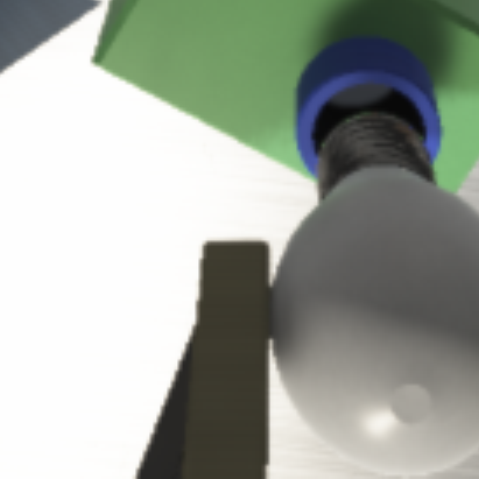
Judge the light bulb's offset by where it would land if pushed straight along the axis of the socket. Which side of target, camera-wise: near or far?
Near.
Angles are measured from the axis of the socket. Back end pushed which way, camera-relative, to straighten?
Away from the camera.
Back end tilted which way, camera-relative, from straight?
Toward the camera.
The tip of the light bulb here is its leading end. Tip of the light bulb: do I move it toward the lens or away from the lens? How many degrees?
Toward the lens, 9°
